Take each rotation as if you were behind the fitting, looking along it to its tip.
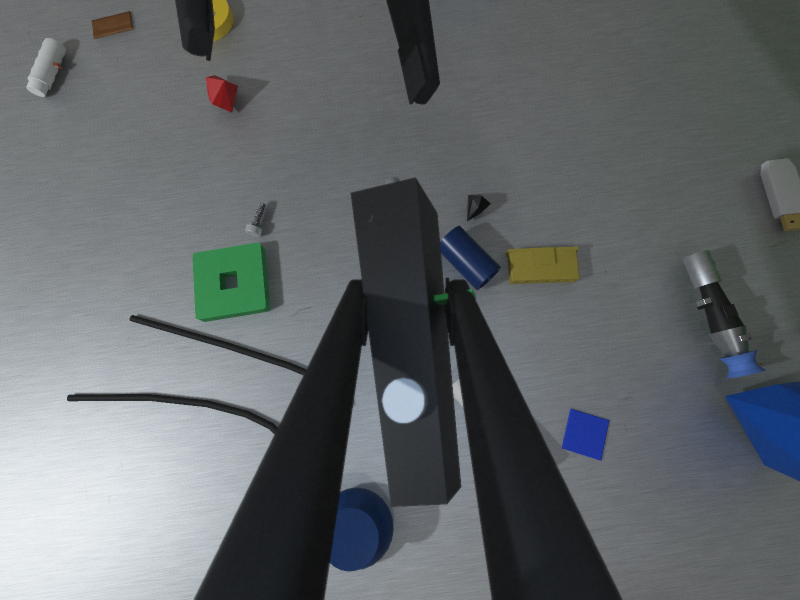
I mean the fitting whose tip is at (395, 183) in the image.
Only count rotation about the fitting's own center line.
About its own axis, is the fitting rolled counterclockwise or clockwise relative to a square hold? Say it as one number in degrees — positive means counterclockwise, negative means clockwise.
16
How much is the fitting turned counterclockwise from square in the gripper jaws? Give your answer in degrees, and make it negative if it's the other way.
16
